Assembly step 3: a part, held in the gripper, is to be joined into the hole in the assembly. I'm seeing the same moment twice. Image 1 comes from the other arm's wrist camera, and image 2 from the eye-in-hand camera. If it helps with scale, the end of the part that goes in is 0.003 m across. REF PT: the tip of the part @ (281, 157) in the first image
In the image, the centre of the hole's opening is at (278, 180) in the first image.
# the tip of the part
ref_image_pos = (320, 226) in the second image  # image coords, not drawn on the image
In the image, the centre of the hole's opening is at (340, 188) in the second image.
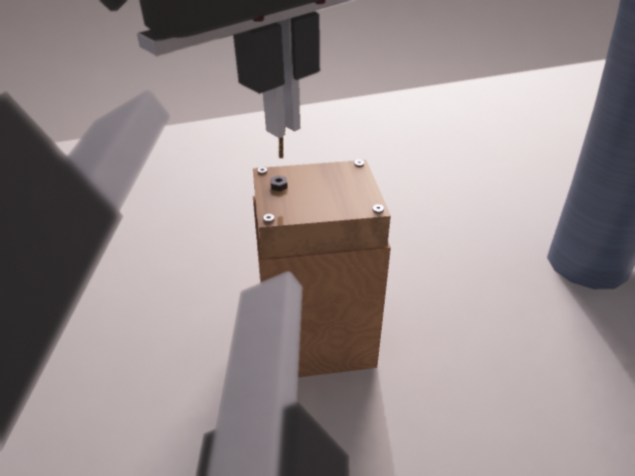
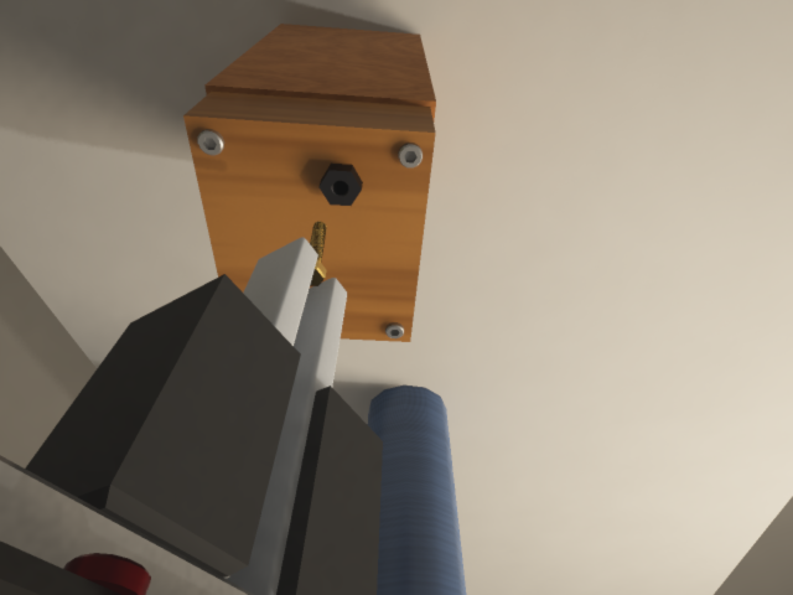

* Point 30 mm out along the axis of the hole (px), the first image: (276, 130)
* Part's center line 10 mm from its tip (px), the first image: (281, 140)
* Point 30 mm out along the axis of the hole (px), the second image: (325, 257)
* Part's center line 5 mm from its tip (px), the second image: (317, 239)
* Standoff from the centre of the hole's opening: 15.8 mm
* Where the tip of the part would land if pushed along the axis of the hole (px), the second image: (328, 194)
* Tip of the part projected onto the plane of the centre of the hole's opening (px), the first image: (282, 182)

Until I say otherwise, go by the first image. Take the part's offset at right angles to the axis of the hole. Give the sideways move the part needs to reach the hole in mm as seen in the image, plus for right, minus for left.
-1.9 mm

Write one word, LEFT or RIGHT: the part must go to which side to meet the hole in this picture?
LEFT

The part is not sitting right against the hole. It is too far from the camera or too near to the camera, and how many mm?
Too near to the camera, by 2.8 mm.
